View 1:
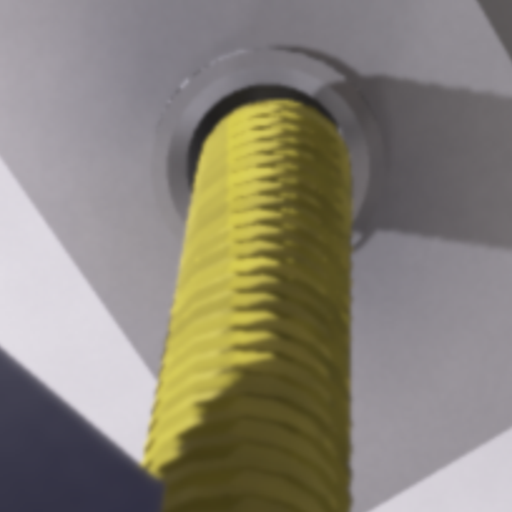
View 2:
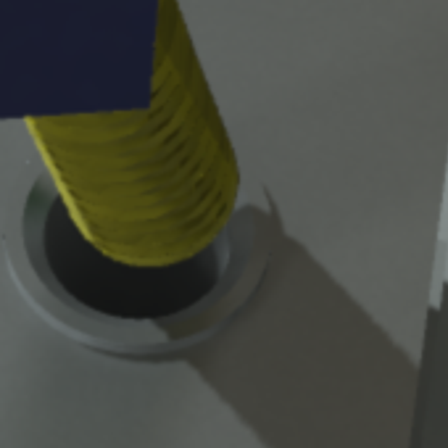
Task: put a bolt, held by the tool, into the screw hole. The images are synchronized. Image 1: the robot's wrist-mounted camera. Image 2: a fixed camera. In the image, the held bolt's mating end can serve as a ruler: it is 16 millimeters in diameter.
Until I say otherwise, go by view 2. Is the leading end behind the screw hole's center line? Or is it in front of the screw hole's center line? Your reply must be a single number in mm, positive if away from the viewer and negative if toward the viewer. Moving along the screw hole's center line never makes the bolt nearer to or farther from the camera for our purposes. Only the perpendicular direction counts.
0

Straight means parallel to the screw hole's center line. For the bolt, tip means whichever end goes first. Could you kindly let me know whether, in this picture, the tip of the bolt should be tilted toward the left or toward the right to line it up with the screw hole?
The tip should be tilted toward the left.

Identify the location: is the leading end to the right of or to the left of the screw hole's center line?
right

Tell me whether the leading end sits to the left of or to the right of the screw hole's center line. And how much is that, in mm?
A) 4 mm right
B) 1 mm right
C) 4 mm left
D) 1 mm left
B

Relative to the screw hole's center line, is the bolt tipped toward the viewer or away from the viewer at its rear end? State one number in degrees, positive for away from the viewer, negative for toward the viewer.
-10

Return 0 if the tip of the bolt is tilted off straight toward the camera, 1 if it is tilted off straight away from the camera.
1
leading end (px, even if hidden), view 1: [276, 169]
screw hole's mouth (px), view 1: [267, 169]
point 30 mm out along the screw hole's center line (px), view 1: [271, 229]
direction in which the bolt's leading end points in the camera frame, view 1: [0.06, -0.56, 0.83]
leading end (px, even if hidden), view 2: [155, 190]
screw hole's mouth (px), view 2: [138, 227]
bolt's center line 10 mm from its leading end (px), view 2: [137, 147]
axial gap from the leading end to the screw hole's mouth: 6 mm
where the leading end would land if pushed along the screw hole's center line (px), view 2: [152, 224]
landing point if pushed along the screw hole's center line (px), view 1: [275, 158]
